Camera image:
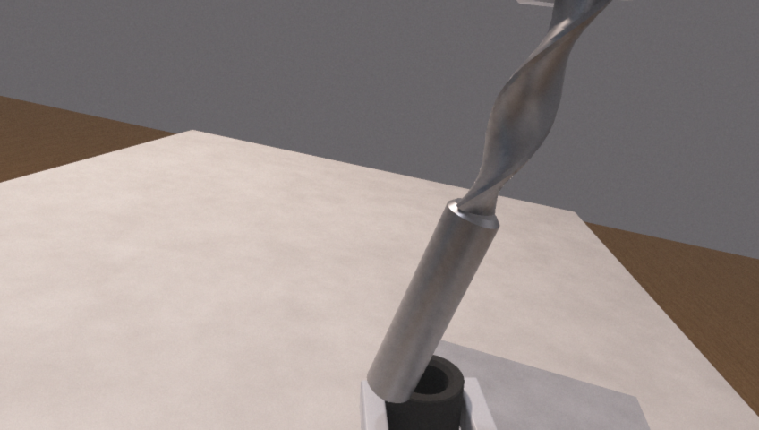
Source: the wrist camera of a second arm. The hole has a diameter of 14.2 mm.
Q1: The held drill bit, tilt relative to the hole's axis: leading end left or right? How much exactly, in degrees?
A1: 19° left

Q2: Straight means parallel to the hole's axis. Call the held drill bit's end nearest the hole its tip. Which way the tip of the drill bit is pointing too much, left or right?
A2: It points too much to the left.

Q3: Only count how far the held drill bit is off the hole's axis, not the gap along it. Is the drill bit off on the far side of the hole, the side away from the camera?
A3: No

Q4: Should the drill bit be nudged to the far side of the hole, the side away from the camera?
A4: Yes

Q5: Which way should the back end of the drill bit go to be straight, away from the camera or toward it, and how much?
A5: Away from the camera, 3 degrees.

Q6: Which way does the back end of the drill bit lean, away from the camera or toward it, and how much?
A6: Toward the camera, 3 degrees.
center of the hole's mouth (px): (424, 375)
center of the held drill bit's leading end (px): (387, 387)
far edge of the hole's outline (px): (424, 360)
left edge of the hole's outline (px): (399, 373)
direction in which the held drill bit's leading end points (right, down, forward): [-0.36, 0.86, 0.36]
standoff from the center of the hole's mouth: 5.2 mm
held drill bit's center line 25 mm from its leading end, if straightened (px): (392, 301)
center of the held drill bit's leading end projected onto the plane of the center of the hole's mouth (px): (386, 403)
